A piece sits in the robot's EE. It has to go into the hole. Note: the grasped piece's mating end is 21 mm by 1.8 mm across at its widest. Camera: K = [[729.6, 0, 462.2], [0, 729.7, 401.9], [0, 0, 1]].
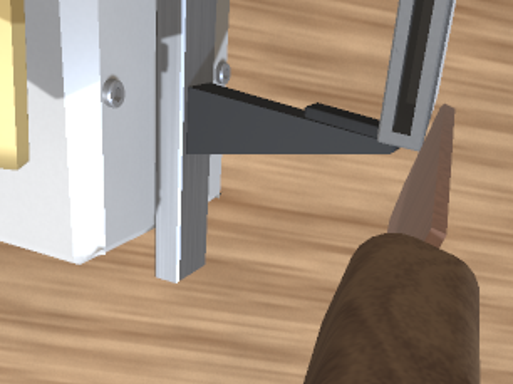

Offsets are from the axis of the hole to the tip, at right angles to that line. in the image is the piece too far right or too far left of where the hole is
too far right
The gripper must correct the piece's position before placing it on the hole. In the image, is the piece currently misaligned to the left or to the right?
To the right
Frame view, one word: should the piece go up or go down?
up
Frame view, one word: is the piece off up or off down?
down
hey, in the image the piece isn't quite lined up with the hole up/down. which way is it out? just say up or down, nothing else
down
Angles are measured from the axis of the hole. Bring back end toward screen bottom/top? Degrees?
Toward screen top, 7.1°
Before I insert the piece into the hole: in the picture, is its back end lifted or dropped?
Dropped
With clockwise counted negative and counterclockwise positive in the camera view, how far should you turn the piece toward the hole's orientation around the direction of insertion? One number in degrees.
+14.3°
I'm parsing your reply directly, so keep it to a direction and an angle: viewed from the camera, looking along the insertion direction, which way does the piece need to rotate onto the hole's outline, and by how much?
counterclockwise 14.3°
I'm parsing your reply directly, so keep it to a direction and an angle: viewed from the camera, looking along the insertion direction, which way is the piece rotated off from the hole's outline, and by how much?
clockwise 14.3°
